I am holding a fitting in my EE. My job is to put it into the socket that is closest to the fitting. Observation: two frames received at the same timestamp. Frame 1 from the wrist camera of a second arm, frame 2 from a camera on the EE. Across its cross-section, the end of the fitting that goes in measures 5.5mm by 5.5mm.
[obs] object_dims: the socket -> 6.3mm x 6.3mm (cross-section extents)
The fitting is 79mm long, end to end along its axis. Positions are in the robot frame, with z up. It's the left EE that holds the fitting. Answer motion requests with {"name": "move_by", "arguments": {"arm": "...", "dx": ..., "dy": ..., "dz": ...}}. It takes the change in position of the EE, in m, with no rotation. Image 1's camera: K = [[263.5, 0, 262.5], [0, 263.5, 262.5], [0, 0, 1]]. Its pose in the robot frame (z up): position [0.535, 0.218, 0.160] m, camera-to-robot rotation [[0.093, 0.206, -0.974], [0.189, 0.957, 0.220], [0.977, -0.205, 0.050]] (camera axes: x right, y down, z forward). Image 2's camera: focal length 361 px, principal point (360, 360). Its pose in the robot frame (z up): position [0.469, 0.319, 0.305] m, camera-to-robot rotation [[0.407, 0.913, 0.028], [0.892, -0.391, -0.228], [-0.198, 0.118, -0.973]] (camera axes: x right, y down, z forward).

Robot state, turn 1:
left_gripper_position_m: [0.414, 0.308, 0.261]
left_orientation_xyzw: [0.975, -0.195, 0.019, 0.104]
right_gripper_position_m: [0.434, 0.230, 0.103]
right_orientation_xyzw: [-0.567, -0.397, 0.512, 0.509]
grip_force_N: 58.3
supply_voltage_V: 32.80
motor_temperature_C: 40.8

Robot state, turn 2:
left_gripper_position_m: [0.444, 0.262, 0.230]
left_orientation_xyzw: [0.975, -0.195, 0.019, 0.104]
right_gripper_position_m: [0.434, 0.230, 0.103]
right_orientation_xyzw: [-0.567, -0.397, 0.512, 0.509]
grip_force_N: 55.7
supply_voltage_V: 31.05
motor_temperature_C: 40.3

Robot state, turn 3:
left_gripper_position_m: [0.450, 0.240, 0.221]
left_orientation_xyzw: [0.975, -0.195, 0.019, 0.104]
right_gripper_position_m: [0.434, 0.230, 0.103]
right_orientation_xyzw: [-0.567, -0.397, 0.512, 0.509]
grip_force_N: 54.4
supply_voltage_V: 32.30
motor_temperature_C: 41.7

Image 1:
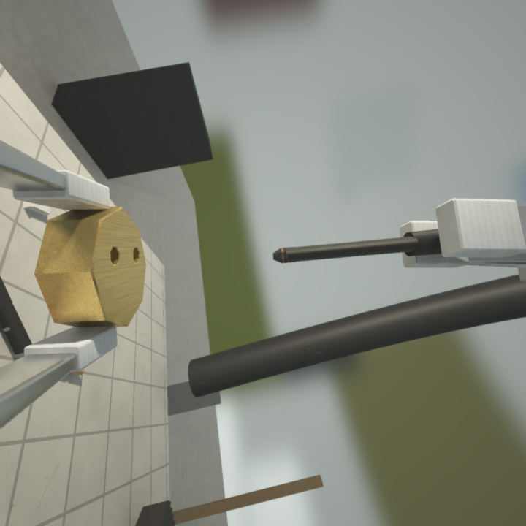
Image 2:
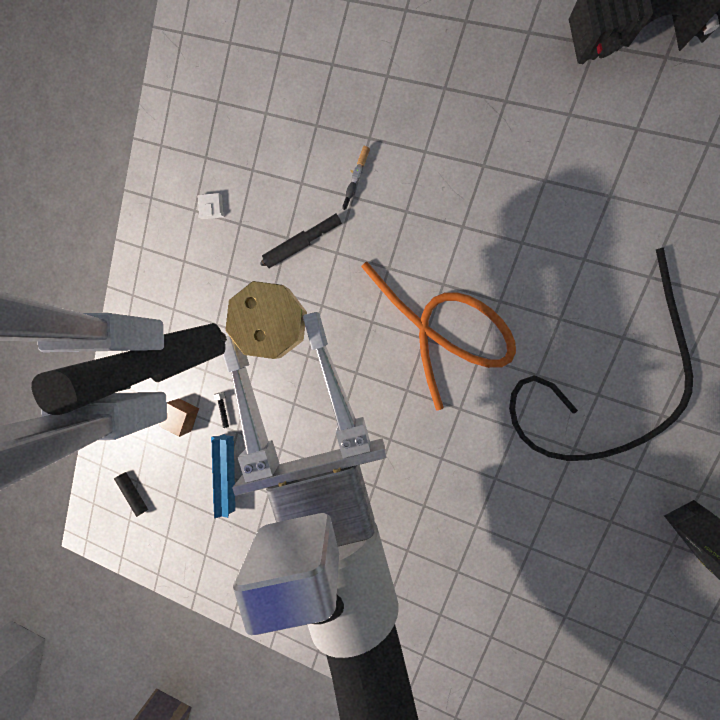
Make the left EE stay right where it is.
{"name": "move_by", "arguments": {"arm": "left", "dx": 0.000, "dy": 0.000, "dz": 0.000}}
